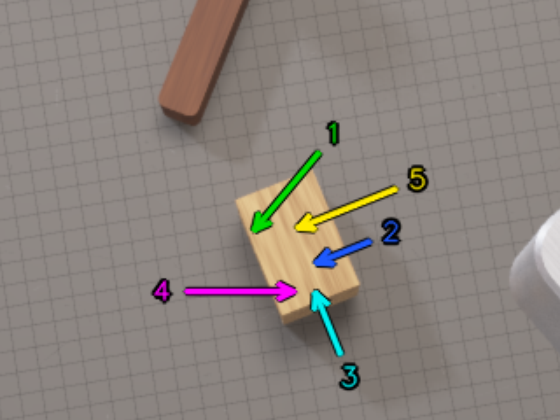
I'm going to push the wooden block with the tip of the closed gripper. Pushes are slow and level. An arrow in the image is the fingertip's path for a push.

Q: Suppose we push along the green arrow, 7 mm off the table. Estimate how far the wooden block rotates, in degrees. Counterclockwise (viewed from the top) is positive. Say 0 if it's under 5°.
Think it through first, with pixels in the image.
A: The push goes from (318, 153) to (255, 229).
In the image, it goes mostly down.
The center of mass is at (297, 248). Projected to the push's height, it's at (298, 252).
The push's line passes left of the center of mass.
Pushing down, left of the center of mass, turns it counterclockwise.
Answer: 48
